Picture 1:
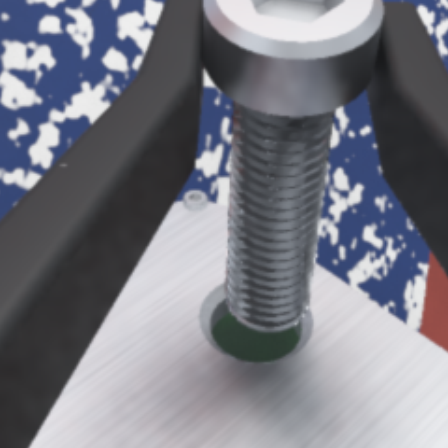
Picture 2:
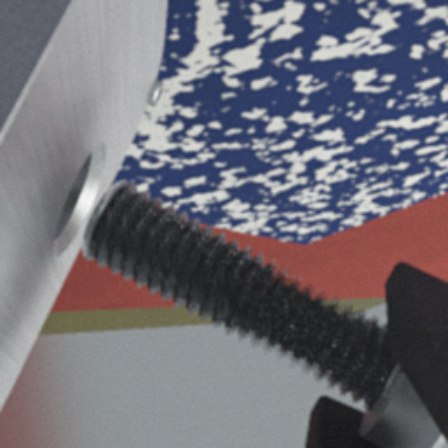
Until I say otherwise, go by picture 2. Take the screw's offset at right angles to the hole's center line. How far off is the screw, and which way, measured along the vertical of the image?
1.3 mm toward the bottom
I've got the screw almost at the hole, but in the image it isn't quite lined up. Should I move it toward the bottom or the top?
top
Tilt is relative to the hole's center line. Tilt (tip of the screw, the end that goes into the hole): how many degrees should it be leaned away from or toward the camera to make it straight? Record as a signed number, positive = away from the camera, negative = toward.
-8°
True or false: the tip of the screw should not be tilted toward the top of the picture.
True
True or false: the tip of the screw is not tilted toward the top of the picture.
False
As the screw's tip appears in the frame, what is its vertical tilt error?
Tip tilted up
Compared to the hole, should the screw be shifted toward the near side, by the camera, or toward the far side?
Toward the near side, 1.7 mm.
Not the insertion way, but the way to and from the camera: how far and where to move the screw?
1.7 mm closer to the camera
